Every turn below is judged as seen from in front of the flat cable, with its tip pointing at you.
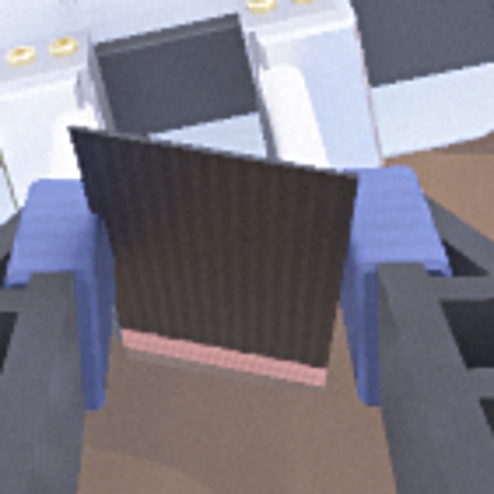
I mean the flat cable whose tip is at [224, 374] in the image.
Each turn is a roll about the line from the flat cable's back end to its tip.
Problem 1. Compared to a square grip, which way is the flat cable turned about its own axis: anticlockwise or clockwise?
anticlockwise
